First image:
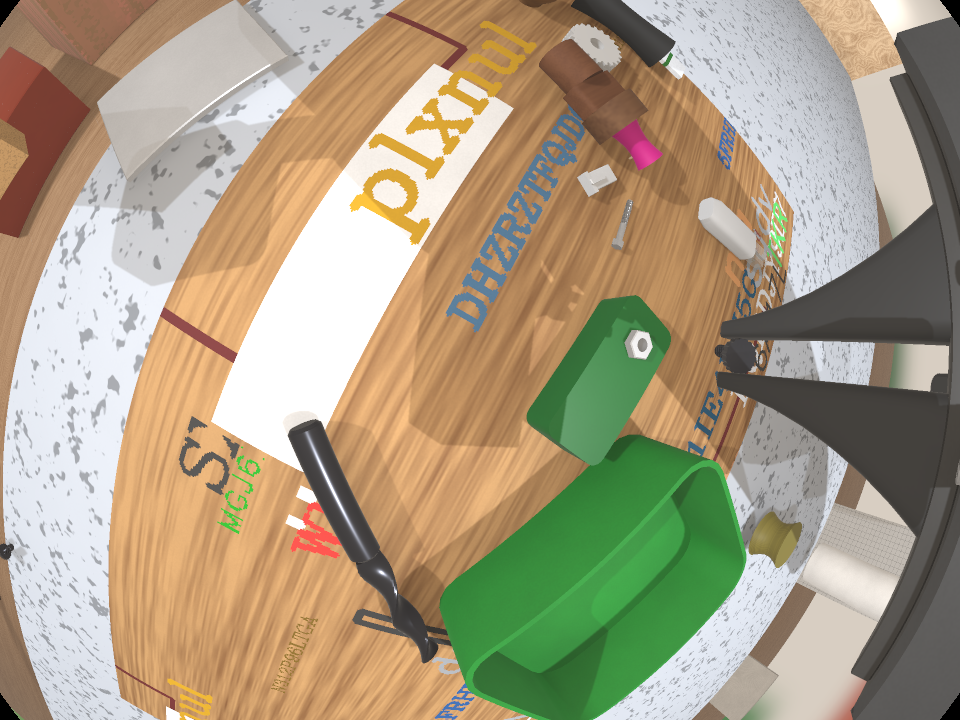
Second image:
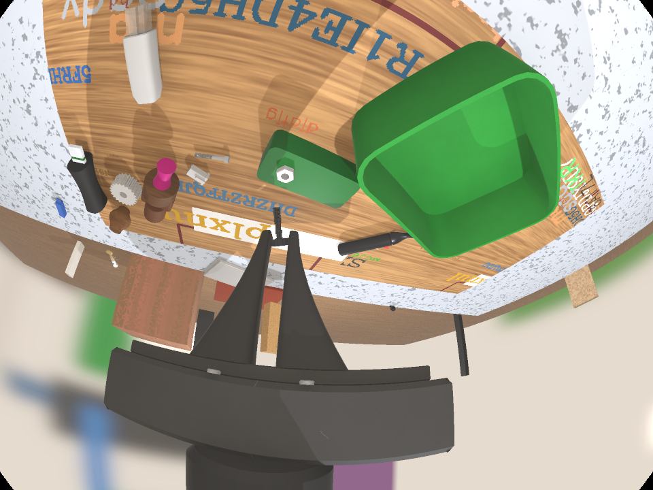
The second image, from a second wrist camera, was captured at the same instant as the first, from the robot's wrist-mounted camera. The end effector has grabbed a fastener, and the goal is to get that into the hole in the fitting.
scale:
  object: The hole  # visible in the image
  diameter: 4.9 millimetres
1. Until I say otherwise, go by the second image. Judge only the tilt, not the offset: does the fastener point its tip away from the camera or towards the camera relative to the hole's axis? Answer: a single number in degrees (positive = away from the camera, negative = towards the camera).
-32
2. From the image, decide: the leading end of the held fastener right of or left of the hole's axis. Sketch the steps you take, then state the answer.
Tip at [276, 207], hole at [285, 176]
Gap along the axis ≈ 29.5 mm
Pushed straight in, it lands at [283, 167]
Its miss has a component of 3.3 px left
Scale that way ≈ 1.76 px/mm
Offset = 3.3 / 1.76 = 1.9 mm
Answer: Left
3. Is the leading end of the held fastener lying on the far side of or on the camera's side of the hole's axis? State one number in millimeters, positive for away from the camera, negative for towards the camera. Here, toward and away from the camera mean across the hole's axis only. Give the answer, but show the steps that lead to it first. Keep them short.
The second image: tip at [276, 207], hole at [285, 176]
The first image: tip at [719, 350], hole at [642, 345]
Let g be the gap along the axis, d the offset away from the second image's camera, and s the offset to the right in the second image
s ≈ -1.9 mm
In the second image it looks 15.2 mm out along the axis: 0.69 g + 0.72 d + 0.01 s = 15.2
In the first image it looks 25.4 mm out along the axis: 0.67 g - 0.7 d - 0.24 s = 25.4
Solving: g = 29.6 mm, d = -7.3 mm
Answer: -7.3
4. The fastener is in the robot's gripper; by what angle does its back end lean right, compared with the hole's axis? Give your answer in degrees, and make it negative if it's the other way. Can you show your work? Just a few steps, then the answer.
Tip at [276, 207]
10 mm back along its center line: [278, 228]
If it were straight, that would be at [273, 224]
The difference has a component of 5.2 px right
At about 2.13 px/mm, that's 5.2 / 2.13 = 2.4 mm
Its back end leans asin(2.4 / 10) = 14° that way, so its tip points left
Answer: 14
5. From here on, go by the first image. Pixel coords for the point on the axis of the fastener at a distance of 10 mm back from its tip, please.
[730, 353]
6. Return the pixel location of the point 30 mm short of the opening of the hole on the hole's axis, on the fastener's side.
[707, 348]
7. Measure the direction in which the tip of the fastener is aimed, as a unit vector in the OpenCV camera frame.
[0.31, -0.11, 0.94]
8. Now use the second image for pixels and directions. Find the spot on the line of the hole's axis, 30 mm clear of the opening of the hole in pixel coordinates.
[278, 217]
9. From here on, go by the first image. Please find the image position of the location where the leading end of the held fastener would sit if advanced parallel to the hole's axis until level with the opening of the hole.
[656, 347]
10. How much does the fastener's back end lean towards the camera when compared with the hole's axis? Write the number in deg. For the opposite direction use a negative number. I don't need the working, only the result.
35
